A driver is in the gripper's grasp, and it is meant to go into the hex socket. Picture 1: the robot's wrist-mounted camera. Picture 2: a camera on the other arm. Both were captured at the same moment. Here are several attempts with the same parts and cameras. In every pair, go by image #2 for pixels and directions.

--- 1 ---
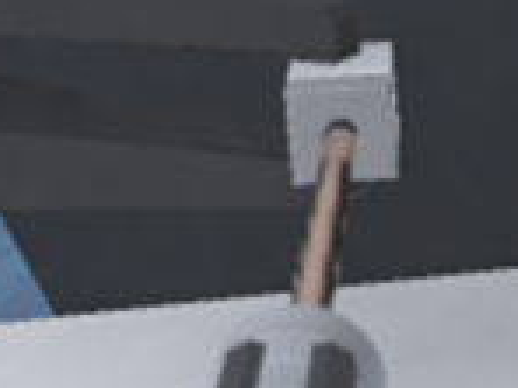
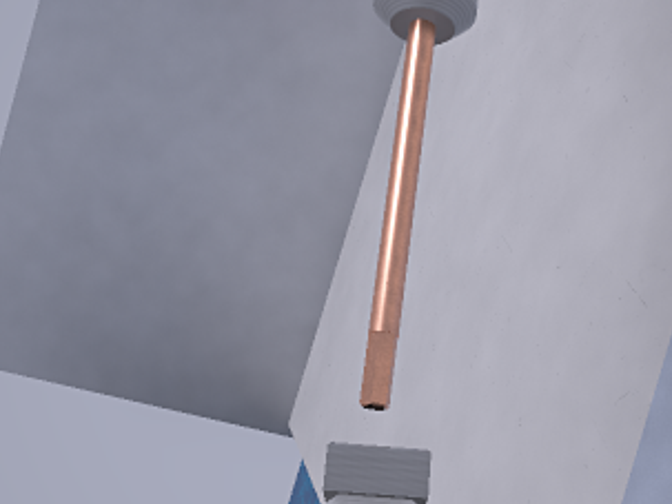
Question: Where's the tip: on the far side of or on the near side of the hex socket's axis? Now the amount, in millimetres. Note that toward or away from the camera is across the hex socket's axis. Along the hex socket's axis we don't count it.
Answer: 0.1 mm to the far side
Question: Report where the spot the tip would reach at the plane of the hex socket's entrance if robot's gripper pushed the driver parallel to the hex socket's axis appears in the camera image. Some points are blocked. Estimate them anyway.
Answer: [370, 455]

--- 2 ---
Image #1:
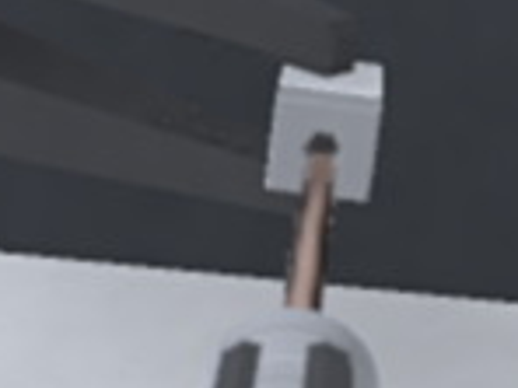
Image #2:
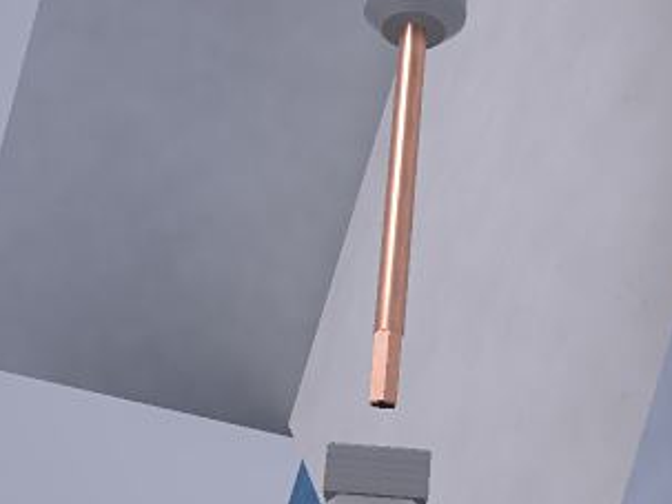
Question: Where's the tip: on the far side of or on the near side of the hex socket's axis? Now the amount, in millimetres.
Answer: 0.0 mm
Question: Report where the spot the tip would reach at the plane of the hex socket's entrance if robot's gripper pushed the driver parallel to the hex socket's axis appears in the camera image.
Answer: [378, 456]

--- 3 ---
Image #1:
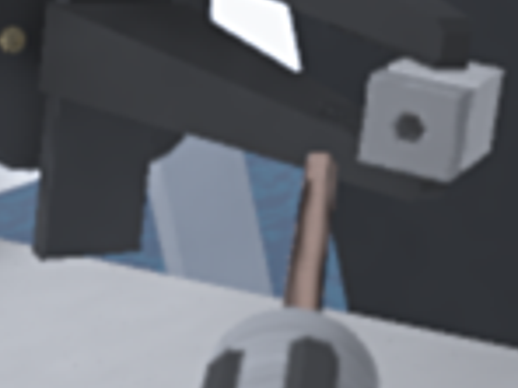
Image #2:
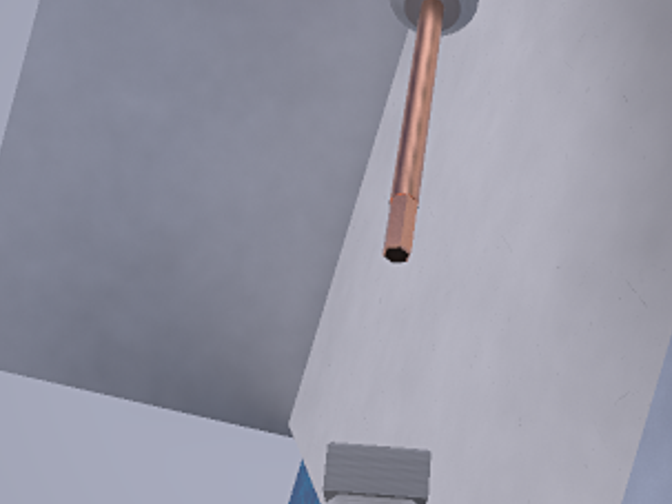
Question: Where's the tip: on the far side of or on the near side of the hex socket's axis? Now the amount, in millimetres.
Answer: 2.7 mm to the near side
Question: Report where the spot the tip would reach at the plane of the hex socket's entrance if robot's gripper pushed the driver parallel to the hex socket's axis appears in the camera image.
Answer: [380, 452]

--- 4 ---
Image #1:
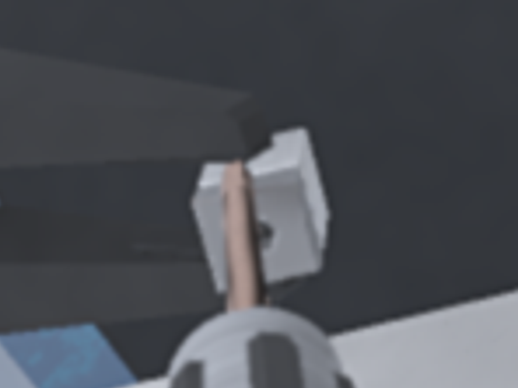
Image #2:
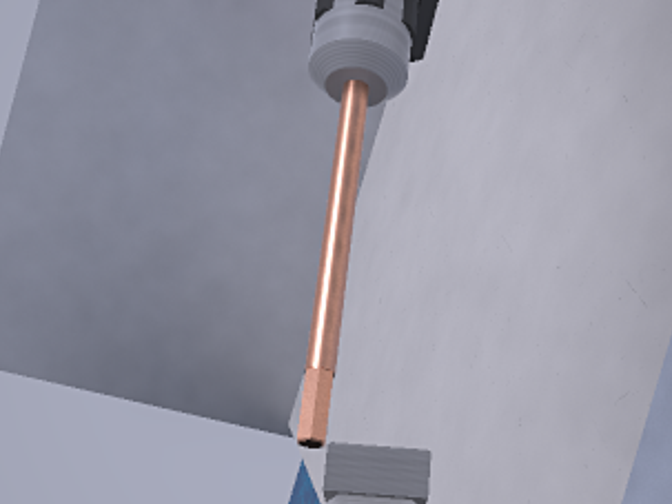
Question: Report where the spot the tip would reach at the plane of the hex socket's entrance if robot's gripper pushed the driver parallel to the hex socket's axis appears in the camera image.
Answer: [310, 450]
